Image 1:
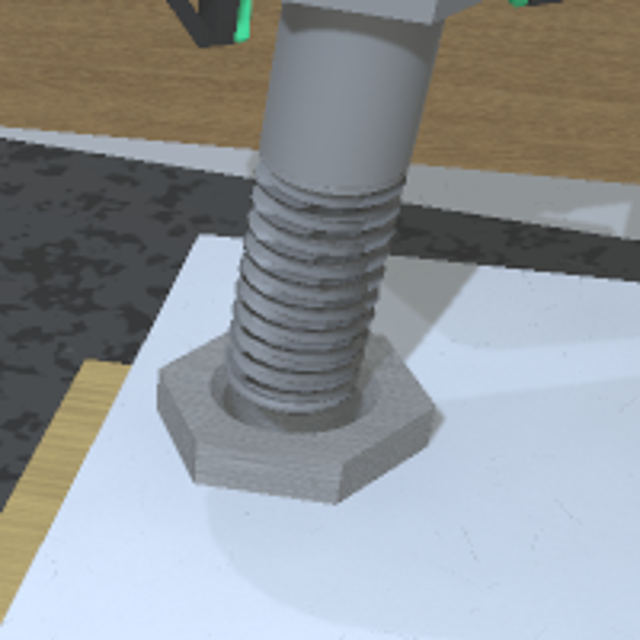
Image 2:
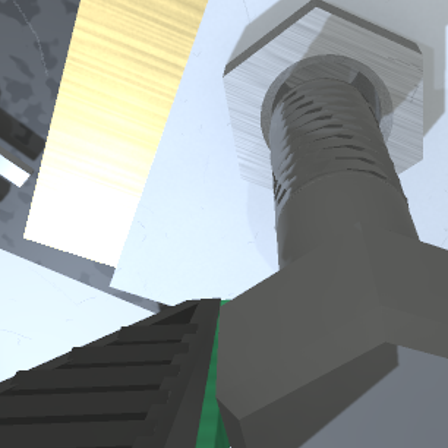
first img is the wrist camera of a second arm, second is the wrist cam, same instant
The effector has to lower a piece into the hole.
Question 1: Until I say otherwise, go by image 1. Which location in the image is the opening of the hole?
(294,386)
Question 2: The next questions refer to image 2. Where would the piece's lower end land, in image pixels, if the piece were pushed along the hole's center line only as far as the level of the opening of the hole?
(321,121)
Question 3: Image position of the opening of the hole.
(326,120)
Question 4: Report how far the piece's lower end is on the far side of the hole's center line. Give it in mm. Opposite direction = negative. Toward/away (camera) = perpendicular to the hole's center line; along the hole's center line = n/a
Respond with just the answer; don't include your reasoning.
+0.2
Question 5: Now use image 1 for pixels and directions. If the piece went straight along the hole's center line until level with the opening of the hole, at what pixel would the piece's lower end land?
(288,388)
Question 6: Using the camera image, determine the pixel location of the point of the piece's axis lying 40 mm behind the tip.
(347,87)
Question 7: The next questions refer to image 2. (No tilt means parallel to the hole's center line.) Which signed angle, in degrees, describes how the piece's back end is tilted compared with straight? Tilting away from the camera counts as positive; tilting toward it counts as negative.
+4°
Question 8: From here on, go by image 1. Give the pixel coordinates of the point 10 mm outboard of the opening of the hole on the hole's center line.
(302,321)
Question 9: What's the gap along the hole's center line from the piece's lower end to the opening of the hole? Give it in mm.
1.9 mm
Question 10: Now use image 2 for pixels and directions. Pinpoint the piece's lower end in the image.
(322,125)
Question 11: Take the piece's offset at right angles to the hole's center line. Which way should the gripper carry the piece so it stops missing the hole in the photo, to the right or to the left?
It should carry it to the right.
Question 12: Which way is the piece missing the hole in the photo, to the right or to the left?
It's missing it to the left.
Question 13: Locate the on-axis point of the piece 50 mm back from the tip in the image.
(362,318)
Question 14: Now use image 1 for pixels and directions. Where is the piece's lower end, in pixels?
(289,376)
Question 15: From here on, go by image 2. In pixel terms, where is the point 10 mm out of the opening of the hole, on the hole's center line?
(329,143)
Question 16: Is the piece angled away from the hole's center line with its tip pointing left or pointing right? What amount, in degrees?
Left, 3 deg
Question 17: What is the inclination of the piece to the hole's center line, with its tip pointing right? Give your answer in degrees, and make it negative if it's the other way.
-3
